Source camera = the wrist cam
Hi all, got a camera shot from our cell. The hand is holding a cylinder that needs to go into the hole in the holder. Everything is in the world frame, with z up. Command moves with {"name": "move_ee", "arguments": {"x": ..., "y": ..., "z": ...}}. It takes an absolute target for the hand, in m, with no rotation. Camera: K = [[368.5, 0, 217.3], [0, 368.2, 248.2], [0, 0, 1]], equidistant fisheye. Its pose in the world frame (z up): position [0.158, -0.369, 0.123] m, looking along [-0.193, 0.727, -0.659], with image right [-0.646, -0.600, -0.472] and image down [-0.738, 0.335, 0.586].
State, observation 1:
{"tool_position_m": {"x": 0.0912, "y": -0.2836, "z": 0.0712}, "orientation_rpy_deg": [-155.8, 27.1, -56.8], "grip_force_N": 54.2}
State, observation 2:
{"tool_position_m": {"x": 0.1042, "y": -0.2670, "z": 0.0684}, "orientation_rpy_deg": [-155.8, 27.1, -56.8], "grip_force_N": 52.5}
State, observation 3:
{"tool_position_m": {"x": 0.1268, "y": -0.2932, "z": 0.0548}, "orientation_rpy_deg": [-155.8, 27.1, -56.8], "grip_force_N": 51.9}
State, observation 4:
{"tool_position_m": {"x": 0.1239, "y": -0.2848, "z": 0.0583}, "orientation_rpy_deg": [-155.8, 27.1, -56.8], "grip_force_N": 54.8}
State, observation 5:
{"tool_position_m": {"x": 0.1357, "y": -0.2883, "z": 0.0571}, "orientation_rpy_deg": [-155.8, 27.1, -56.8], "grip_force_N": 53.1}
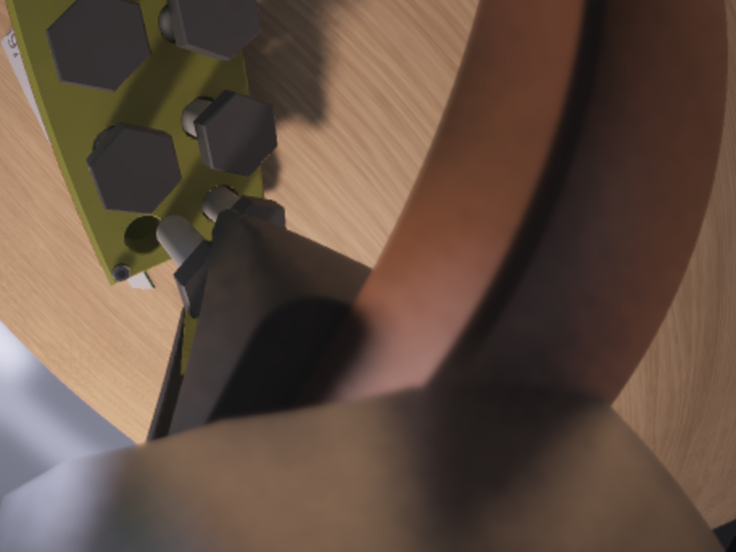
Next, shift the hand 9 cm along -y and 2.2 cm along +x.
{"name": "move_ee", "arguments": {"x": 0.1577, "y": -0.3783, "z": 0.0571}}
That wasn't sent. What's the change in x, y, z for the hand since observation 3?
{"x": 0.0089, "y": 0.0049, "z": 0.0023}
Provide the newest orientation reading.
[-155.8, 27.1, -56.8]
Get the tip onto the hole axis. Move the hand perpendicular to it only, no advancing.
{"name": "move_ee", "arguments": {"x": 0.1409, "y": -0.2853, "z": 0.0648}}
